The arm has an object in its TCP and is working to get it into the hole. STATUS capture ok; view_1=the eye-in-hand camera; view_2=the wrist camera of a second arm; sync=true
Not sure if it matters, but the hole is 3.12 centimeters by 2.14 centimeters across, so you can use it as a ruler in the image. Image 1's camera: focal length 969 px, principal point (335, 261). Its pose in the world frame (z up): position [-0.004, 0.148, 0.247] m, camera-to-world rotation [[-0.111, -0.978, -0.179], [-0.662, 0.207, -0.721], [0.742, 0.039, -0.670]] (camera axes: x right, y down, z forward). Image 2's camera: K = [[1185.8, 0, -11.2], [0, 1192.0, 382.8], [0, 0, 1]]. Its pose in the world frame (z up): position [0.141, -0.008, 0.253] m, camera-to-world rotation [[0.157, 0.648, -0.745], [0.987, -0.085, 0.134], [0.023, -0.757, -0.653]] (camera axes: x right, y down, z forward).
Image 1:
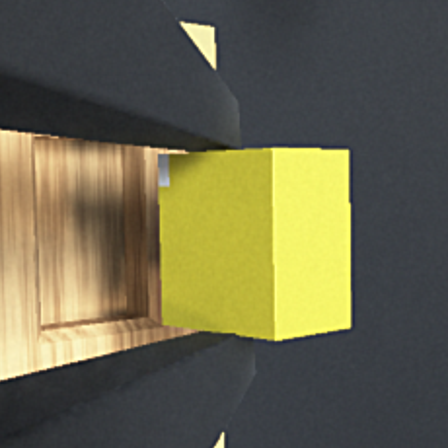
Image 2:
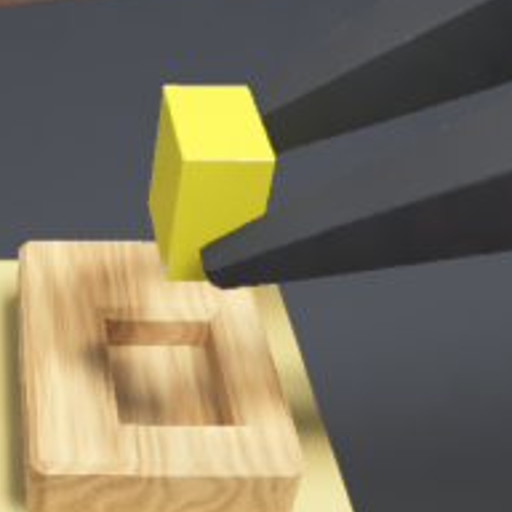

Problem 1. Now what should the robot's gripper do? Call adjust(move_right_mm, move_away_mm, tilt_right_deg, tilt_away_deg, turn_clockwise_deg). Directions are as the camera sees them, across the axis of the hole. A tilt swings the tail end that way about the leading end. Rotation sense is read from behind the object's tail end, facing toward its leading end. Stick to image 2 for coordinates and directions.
adjust(-1.7, -0.7, 0, 0, 0)
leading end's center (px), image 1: (198, 237)
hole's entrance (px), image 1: (101, 231)
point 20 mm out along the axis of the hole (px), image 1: (177, 234)
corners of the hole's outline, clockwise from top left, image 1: (40, 135), (150, 139), (155, 317), (47, 332)
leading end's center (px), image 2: (196, 241)
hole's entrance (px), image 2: (168, 362)
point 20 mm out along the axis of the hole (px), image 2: (181, 276)
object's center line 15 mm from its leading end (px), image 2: (209, 166)
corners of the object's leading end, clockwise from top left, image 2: (148, 204), (226, 205), (249, 283), (164, 282)
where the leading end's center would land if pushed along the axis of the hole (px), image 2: (177, 362)
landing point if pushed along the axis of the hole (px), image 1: (92, 233)
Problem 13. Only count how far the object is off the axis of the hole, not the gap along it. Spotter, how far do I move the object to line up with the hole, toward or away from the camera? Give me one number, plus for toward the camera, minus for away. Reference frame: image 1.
-1.8 mm
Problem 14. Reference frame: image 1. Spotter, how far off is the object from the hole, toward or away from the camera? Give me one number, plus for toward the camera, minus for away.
+1.8 mm
